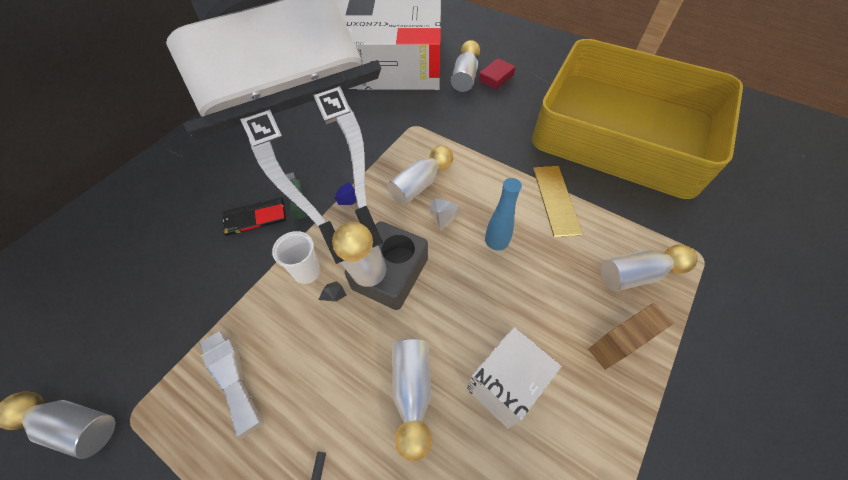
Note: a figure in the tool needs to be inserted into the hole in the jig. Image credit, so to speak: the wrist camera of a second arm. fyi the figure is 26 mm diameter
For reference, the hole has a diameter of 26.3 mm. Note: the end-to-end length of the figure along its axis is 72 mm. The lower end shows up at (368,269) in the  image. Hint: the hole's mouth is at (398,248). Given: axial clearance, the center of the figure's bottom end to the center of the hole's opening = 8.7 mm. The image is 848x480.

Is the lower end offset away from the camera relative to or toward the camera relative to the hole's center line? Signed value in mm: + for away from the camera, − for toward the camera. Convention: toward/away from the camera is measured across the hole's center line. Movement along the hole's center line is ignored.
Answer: -17
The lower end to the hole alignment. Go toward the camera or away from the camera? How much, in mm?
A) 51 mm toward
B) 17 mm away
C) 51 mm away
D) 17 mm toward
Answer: B
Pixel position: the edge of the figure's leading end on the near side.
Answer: (372,285)
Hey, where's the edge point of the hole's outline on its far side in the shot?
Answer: (394,235)
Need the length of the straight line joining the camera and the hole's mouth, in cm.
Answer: 29.9 cm
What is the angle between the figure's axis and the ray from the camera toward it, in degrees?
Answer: 18°
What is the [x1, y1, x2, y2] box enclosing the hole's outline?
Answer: [381, 234, 414, 263]
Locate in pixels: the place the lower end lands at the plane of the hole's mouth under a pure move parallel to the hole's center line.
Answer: (370,274)
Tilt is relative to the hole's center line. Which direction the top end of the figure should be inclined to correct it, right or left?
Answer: It should be inclined to the right.
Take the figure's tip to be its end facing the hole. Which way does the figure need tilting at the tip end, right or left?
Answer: Left
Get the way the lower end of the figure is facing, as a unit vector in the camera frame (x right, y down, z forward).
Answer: [0.02, 0.34, 0.94]
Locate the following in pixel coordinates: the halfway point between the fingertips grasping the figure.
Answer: (359,253)
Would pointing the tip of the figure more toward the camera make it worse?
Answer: No
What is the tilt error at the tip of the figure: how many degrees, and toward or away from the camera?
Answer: 12° away from the camera
